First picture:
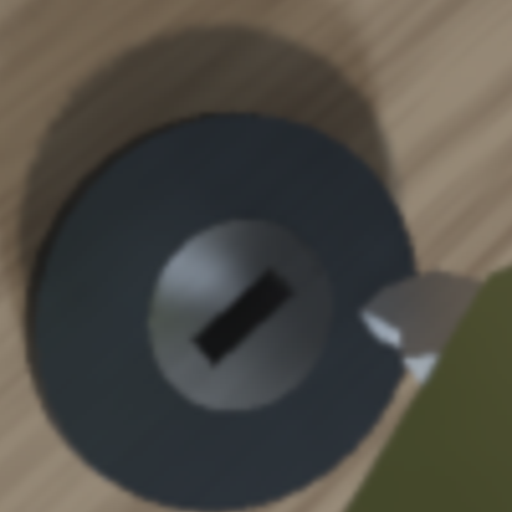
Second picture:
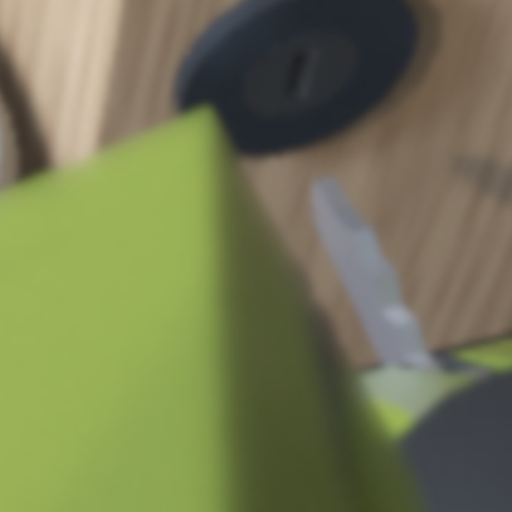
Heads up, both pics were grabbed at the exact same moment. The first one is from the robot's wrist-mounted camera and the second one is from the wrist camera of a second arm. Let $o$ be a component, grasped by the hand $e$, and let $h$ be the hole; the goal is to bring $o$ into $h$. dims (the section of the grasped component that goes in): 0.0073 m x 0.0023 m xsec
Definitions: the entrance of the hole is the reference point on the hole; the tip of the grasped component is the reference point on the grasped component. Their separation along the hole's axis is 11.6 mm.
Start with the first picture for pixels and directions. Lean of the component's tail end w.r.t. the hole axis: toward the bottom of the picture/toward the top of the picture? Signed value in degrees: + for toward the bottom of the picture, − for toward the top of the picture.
0
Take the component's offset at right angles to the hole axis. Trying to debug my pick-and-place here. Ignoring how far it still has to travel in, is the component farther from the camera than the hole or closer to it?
Farther
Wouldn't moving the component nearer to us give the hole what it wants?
Yes
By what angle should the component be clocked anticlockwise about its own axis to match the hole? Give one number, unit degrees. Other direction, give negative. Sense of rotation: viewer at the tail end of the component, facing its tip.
1
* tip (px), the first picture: [381, 312]
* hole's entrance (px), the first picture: [244, 315]
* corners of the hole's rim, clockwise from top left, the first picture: [189, 339], [273, 263], [296, 292], [213, 368]
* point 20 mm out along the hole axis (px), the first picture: [387, 367]
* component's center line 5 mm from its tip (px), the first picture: [420, 325]
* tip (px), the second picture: [322, 185]
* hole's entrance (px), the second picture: [300, 75]
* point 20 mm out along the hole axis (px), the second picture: [374, 219]
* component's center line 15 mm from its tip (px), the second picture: [379, 297]
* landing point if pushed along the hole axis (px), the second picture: [282, 103]
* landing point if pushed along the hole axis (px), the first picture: [300, 287]
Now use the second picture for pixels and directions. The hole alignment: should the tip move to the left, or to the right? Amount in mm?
3 mm right
